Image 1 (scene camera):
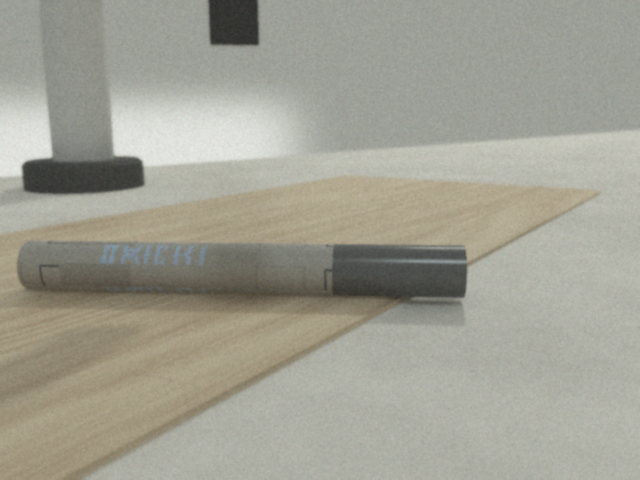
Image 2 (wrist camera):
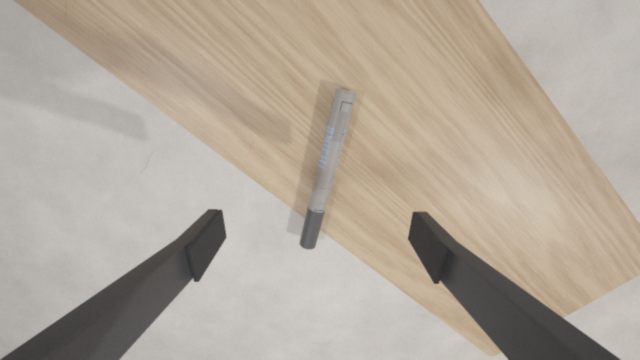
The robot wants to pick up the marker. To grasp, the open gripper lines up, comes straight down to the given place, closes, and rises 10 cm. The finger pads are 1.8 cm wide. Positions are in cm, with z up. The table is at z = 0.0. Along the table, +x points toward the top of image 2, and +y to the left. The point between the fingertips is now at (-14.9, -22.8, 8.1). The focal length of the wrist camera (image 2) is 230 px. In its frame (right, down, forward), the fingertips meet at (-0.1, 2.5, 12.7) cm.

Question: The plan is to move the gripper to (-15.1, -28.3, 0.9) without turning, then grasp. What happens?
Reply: A finger hits the marker on the way in.

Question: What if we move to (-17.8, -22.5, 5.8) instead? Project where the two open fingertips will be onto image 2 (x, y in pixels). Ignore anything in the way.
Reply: (239, 241) and (386, 243)

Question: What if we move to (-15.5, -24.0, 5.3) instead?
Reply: (258, 208) and (410, 210)

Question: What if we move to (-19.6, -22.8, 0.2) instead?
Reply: (264, 220) and (372, 222)

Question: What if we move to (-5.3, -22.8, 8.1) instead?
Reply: (187, 14) and (444, 18)

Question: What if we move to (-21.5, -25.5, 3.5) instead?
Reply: (289, 262) and (410, 263)

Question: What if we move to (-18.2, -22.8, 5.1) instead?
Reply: (247, 240) and (388, 241)

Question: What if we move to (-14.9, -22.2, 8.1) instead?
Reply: (213, 223) and (398, 225)

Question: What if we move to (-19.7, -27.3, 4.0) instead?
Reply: (310, 247) and (438, 248)
